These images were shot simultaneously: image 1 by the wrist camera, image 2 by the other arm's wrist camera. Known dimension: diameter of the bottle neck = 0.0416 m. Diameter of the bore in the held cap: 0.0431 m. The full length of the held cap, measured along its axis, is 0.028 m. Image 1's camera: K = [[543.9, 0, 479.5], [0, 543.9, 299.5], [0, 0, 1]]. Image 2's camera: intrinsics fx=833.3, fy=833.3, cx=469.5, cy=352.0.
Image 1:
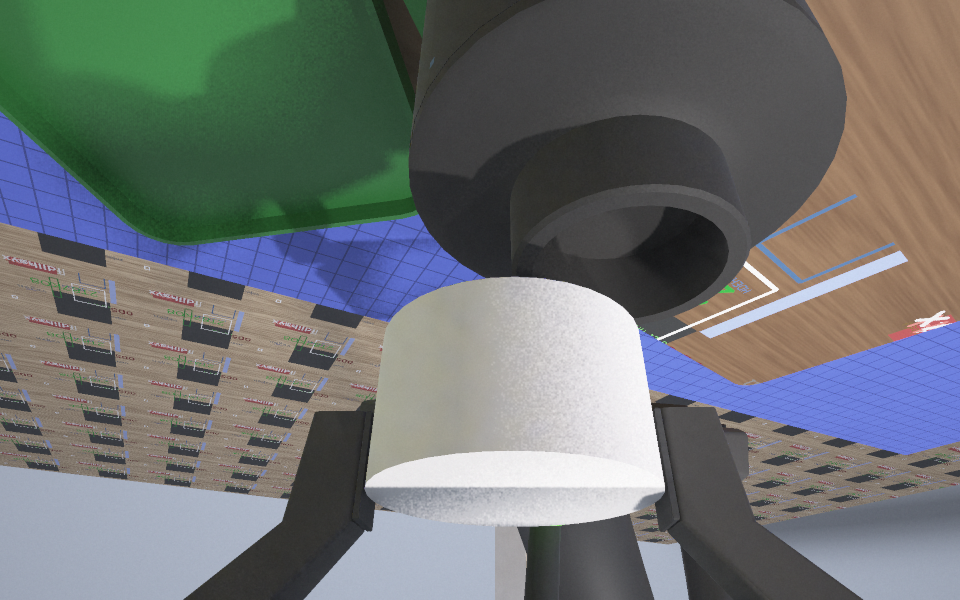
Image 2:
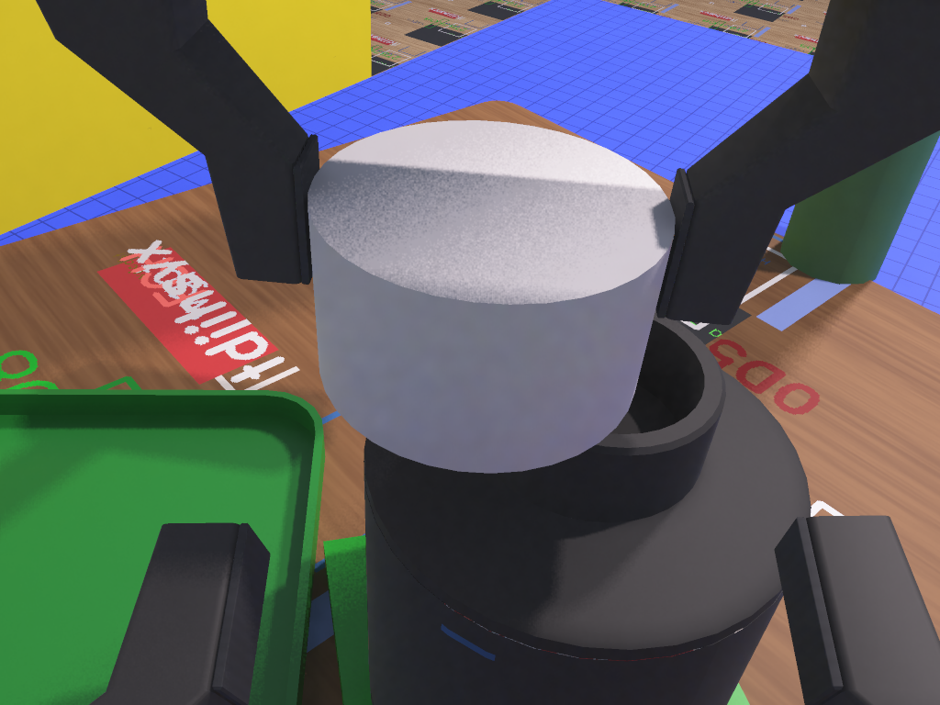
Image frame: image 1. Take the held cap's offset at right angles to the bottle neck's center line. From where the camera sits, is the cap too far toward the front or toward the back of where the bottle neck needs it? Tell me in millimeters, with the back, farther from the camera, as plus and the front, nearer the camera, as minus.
+9.6 mm
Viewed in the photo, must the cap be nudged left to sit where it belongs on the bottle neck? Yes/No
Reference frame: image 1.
No
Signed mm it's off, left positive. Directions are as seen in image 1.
22.7 mm
